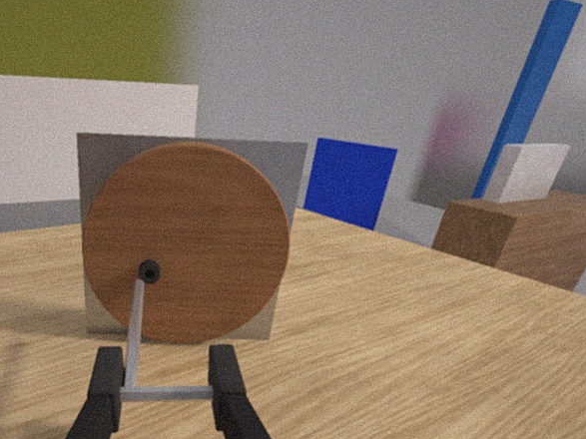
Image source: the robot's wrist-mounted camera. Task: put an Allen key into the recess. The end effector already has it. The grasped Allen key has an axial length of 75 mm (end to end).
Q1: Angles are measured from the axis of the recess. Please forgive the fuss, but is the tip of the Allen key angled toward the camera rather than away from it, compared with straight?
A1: Yes
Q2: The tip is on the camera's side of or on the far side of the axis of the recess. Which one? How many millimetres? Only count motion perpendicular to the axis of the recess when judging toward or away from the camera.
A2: Far side, 1.8 mm
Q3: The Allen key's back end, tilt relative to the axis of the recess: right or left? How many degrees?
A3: 0°
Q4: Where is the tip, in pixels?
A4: (139, 283)
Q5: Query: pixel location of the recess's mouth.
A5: (149, 274)
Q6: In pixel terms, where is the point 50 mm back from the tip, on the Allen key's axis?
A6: (132, 349)
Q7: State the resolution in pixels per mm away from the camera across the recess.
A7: 2.0
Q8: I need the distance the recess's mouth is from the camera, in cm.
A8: 19.4 cm
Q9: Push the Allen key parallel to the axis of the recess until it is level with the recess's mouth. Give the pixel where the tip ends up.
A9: (139, 277)
